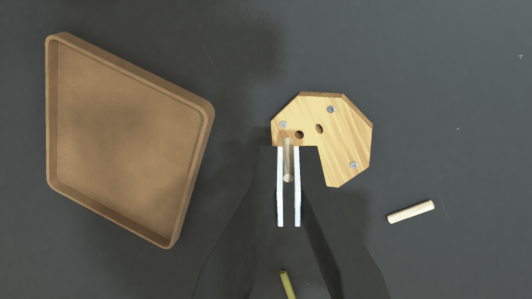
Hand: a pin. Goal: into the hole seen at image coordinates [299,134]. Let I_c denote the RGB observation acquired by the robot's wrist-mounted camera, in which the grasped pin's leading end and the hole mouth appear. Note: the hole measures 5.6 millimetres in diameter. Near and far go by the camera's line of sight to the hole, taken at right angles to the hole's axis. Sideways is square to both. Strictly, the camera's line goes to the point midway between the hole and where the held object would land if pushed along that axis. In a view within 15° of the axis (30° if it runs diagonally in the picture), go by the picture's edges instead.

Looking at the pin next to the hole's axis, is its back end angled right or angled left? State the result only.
right
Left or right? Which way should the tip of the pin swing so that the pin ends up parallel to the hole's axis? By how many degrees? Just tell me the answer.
right, 19°
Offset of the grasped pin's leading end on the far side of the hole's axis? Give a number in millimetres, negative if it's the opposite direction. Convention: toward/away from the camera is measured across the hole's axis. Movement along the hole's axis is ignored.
-7.2
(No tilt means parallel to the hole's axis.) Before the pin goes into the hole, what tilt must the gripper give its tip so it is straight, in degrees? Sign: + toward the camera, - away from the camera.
-4°
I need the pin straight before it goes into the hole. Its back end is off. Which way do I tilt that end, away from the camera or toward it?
Toward the camera.
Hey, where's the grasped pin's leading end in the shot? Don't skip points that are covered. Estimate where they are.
[288, 141]
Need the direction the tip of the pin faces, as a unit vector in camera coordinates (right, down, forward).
[0.04, -0.65, 0.76]
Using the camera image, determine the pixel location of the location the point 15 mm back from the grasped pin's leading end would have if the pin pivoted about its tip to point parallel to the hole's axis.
[279, 155]
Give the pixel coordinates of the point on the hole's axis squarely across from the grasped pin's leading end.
[288, 154]
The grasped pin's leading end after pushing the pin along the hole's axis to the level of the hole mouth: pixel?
[299, 122]
